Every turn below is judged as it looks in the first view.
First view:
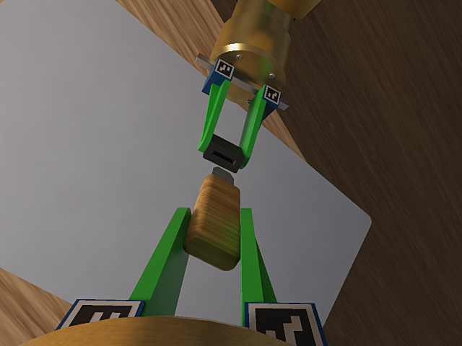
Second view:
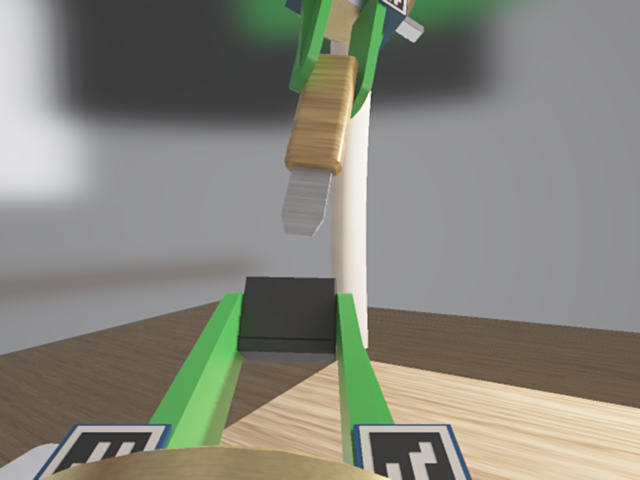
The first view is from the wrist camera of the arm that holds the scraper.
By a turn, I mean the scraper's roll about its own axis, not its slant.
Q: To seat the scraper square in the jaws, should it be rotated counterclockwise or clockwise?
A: Counterclockwise
